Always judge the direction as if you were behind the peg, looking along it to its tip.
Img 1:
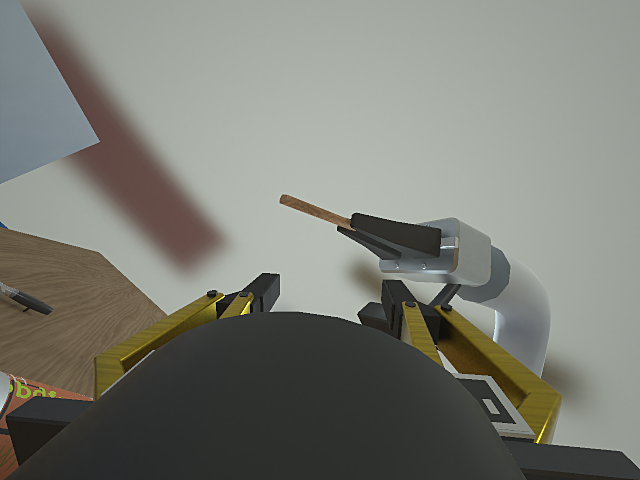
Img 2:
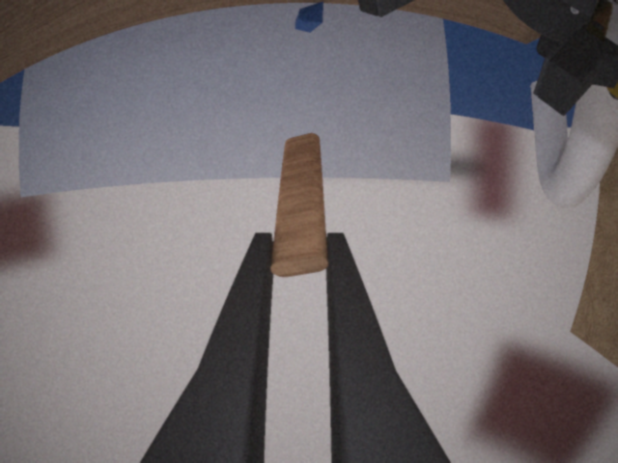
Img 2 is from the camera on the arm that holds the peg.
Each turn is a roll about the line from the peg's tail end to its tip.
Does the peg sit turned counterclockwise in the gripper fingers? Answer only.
yes
